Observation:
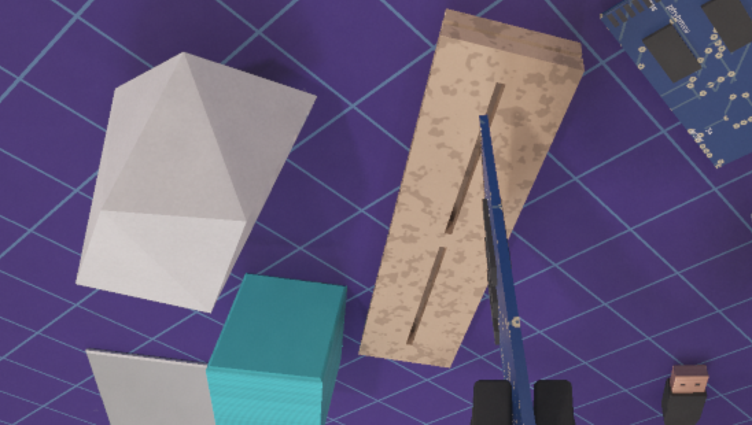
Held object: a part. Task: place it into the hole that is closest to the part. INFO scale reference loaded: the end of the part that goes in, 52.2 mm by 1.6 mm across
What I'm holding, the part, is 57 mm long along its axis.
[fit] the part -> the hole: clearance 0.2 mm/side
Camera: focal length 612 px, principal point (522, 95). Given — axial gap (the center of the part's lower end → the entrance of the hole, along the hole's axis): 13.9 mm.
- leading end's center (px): (487, 193)
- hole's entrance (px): (471, 166)
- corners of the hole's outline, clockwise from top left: (496, 82), (505, 85), (451, 234), (444, 232)
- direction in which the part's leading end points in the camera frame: [-0.15, -0.73, 0.67]
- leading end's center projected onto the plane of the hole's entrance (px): (490, 149)
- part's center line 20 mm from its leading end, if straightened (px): (482, 272)
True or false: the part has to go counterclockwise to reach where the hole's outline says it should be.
False.
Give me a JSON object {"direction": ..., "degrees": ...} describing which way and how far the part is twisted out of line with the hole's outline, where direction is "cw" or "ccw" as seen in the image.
{"direction": "ccw", "degrees": 17}
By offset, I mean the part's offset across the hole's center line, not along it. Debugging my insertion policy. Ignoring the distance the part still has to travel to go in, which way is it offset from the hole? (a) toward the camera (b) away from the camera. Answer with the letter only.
a
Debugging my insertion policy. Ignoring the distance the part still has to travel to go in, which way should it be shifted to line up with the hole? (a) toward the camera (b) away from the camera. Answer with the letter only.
b
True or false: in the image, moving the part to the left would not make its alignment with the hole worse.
True
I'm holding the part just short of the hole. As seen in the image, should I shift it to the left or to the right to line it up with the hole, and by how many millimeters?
To the left, 4.0 mm
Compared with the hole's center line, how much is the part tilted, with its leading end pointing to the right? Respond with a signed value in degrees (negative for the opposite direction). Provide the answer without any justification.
-10
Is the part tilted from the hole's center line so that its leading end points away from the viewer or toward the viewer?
toward
